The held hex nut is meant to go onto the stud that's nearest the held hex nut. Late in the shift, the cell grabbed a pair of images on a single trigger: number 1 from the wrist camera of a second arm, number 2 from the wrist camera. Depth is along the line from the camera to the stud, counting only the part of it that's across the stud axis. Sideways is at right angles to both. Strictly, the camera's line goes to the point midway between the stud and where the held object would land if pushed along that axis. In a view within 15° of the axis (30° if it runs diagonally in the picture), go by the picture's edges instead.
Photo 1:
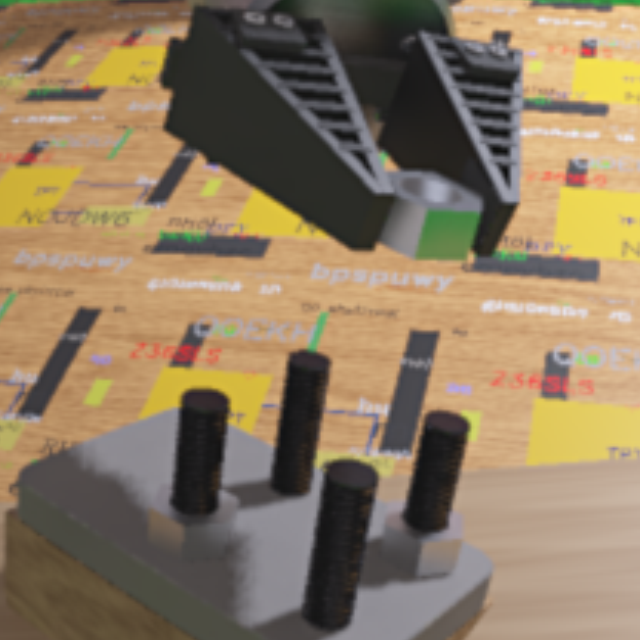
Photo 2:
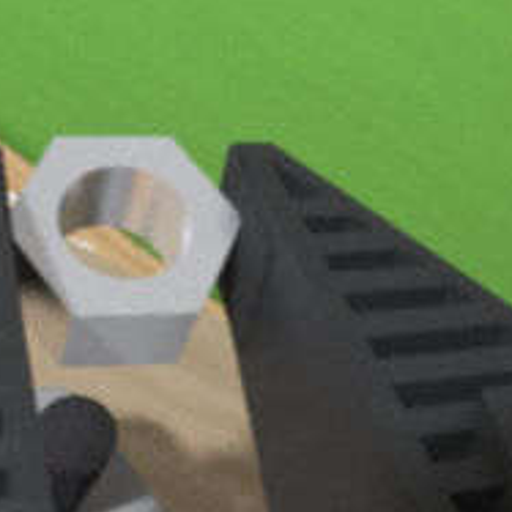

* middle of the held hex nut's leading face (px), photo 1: (417, 239)
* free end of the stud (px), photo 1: (352, 470)
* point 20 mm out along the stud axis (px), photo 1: (364, 406)
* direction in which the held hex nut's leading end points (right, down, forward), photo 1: [-0.25, 0.83, 0.50]
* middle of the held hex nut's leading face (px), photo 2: (107, 278)
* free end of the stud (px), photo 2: (77, 433)
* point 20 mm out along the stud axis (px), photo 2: (94, 397)
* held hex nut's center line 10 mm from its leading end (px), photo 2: (120, 237)
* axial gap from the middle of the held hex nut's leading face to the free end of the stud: 67 mm
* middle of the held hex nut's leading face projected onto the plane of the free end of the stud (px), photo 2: (45, 431)
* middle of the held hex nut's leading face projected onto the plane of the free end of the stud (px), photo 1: (371, 470)
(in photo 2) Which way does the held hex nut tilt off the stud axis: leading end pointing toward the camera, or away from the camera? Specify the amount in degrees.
toward, 5°
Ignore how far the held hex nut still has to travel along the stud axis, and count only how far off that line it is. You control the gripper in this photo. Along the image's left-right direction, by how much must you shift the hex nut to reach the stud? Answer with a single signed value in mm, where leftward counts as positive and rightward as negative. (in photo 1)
+5 mm
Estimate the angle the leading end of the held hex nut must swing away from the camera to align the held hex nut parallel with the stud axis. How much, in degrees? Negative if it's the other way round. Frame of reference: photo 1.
-5
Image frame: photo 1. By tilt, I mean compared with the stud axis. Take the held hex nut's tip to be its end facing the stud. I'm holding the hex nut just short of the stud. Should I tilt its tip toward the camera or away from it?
Toward the camera.
